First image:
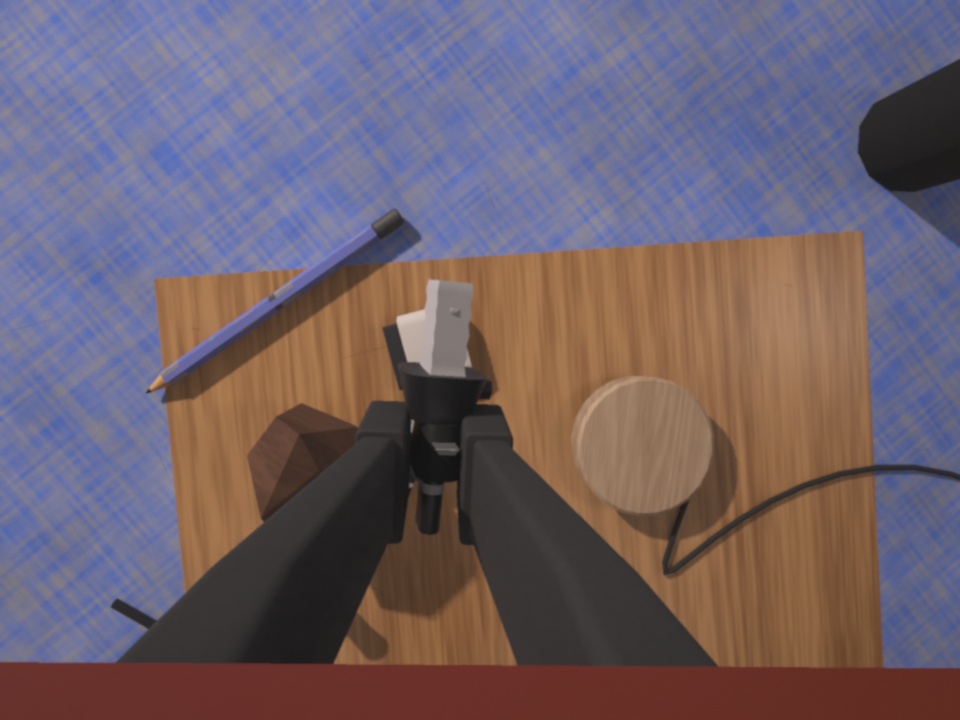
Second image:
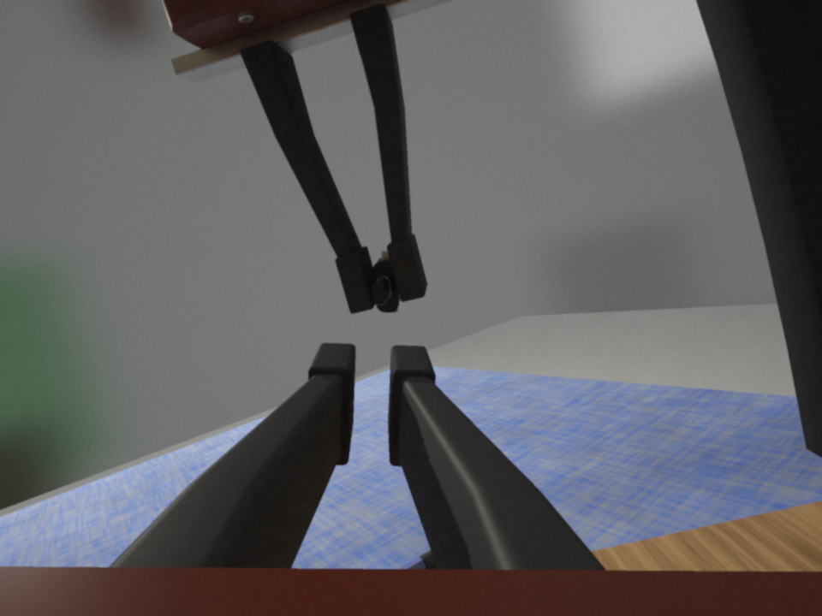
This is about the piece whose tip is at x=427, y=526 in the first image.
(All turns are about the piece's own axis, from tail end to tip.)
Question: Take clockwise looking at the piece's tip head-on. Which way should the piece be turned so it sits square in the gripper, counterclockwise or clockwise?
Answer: Counterclockwise

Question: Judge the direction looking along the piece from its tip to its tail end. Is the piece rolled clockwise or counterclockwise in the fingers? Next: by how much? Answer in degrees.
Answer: 10 degrees clockwise

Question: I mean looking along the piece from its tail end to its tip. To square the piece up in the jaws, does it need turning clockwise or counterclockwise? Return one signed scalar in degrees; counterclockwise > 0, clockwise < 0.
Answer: -10
